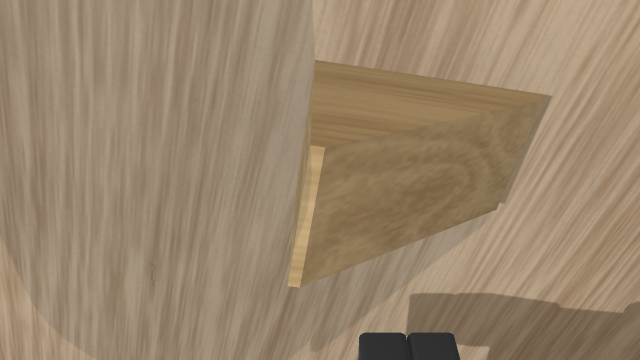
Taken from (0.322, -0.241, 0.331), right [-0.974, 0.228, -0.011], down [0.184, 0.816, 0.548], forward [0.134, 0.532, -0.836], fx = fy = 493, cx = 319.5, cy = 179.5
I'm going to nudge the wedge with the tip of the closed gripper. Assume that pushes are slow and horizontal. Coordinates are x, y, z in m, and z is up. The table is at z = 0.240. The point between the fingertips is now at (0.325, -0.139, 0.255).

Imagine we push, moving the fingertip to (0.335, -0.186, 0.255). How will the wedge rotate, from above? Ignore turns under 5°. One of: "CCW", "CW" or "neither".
CW
